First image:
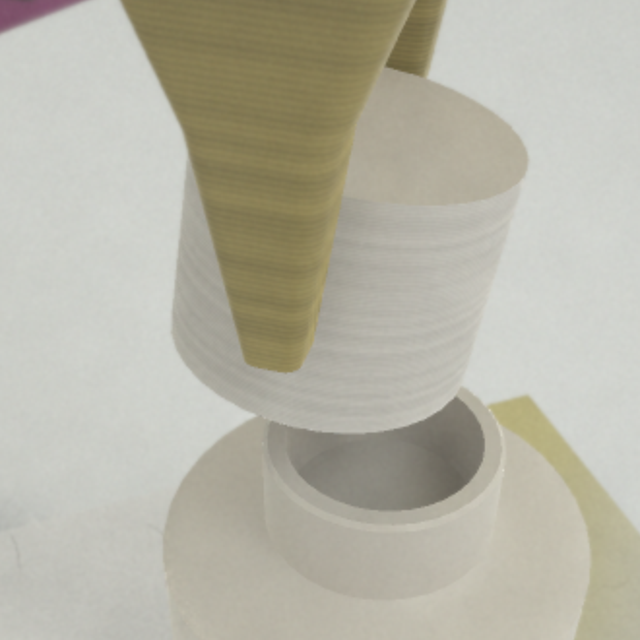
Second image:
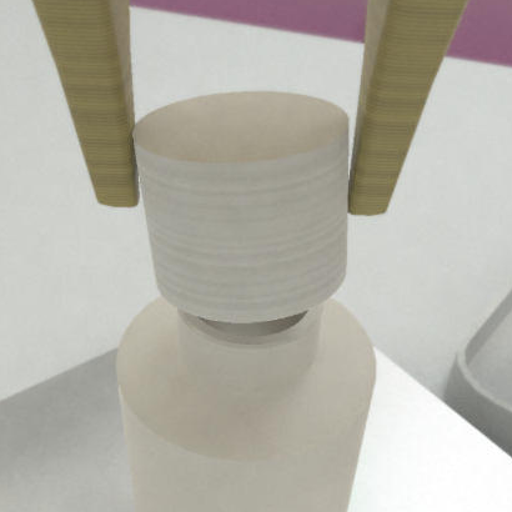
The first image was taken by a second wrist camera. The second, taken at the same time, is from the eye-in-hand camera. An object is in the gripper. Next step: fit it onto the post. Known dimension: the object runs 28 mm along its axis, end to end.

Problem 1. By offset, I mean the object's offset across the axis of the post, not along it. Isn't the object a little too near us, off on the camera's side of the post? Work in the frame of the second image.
Yes
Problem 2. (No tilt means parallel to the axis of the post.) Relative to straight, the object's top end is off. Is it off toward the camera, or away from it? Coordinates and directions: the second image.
away
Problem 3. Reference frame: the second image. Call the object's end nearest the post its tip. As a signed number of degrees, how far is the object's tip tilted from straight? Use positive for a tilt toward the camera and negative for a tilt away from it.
+7°
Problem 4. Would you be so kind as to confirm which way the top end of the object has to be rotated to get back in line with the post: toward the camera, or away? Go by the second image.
Toward
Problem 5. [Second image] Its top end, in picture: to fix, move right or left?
right
